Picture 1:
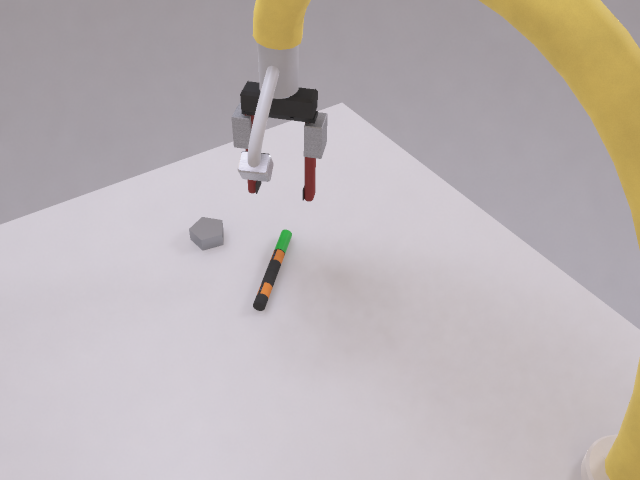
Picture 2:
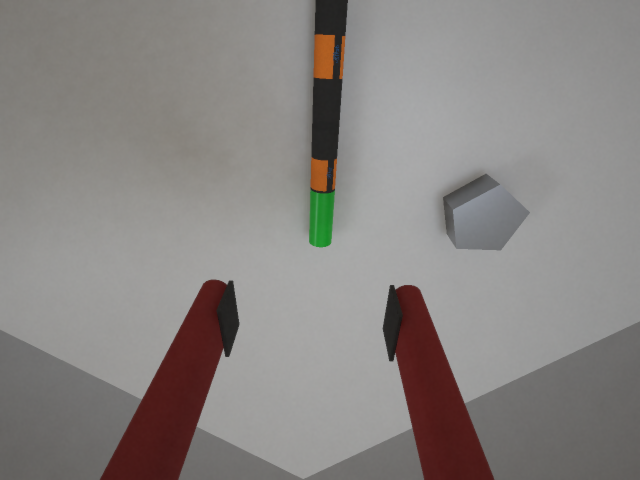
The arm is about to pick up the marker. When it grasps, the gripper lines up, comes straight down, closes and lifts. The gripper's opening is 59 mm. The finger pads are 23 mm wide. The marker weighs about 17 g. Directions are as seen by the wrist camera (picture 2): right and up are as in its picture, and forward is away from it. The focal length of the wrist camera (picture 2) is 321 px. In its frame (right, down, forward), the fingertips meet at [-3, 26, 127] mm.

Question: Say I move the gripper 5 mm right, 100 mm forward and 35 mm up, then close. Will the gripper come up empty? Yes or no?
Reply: No

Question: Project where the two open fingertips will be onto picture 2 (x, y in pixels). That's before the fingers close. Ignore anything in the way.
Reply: [280, 225] and [364, 228]

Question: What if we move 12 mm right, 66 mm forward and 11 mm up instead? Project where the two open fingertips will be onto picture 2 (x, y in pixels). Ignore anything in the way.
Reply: [284, 263] and [383, 265]

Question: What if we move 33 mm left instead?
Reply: [152, 303] and [301, 307]
